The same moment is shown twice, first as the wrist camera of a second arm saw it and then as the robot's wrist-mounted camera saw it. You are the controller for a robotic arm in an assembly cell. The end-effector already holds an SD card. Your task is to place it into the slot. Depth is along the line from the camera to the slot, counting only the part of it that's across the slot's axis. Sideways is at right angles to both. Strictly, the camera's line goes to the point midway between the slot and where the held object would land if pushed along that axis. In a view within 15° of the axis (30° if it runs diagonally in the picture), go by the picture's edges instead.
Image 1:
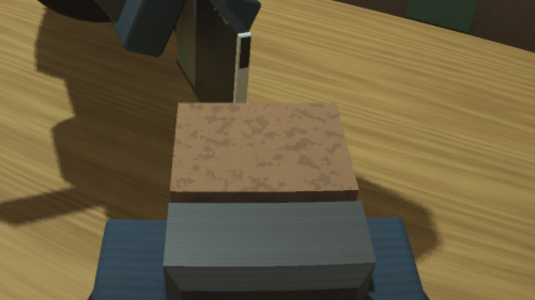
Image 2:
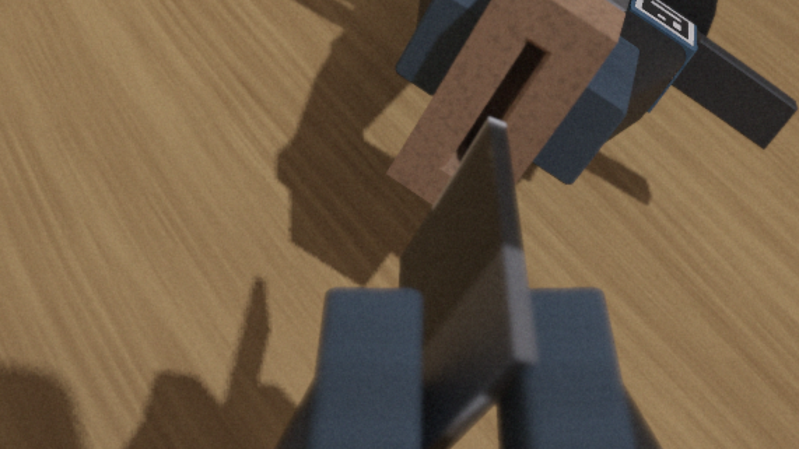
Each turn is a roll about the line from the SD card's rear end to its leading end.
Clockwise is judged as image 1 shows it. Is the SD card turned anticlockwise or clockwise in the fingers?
Anticlockwise

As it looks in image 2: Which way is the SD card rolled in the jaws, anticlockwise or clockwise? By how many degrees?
Clockwise, 24°

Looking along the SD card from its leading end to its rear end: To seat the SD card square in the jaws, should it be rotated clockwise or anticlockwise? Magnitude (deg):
Clockwise, 24°

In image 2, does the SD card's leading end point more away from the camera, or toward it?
Away

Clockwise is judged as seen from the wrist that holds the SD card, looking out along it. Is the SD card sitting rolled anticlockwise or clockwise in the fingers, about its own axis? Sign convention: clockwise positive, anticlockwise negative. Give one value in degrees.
24
